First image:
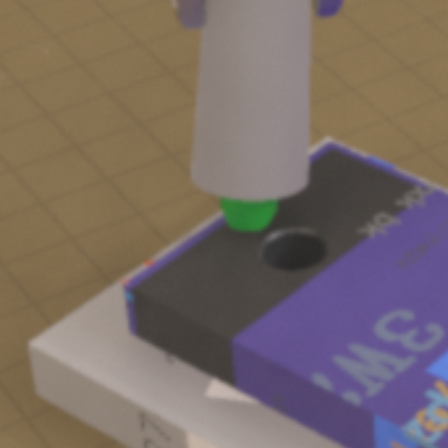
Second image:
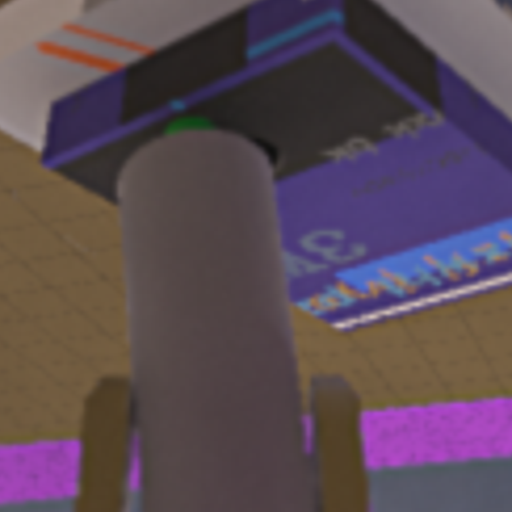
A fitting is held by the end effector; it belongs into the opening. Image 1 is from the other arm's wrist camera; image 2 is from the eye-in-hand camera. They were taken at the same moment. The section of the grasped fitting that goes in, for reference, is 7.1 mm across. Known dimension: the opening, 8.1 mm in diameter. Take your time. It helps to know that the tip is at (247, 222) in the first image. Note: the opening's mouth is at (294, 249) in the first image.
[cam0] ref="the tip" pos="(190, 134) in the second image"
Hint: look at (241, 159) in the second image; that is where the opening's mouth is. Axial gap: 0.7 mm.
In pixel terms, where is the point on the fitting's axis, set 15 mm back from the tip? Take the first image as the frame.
(252, 113)
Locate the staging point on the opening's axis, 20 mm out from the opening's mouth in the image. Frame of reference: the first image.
(283, 116)
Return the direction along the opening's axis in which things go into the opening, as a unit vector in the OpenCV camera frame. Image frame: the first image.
[0.01, 0.85, 0.53]
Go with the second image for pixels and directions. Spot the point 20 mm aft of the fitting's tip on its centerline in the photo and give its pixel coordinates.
(208, 309)
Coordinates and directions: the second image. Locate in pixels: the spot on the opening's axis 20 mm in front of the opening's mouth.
(236, 352)
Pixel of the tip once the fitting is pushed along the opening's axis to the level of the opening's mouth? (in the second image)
(191, 127)
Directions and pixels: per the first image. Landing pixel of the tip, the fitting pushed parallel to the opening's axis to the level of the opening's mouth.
(248, 227)
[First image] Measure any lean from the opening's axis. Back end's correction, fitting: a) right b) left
b
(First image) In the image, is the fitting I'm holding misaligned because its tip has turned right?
No
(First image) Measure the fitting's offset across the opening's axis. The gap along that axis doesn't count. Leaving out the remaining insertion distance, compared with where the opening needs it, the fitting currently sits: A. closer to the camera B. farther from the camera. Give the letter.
B
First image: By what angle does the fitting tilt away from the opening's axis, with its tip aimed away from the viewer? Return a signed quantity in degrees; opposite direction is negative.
-12
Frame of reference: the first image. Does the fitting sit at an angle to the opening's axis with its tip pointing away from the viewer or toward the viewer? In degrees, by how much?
12° toward
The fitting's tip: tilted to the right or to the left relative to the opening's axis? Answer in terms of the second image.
left
